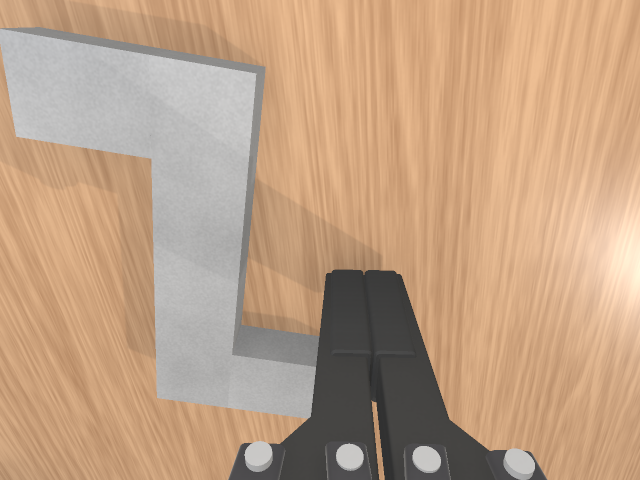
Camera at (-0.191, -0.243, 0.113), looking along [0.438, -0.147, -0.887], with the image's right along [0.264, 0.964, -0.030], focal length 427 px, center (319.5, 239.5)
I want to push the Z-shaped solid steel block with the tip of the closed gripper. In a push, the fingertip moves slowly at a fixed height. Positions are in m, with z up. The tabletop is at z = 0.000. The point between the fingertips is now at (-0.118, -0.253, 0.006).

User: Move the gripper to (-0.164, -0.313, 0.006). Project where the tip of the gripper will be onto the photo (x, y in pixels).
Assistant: (114, 201)

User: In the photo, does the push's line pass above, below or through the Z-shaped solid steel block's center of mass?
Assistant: Above it

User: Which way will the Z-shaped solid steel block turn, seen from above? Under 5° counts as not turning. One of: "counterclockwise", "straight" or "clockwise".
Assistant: counterclockwise
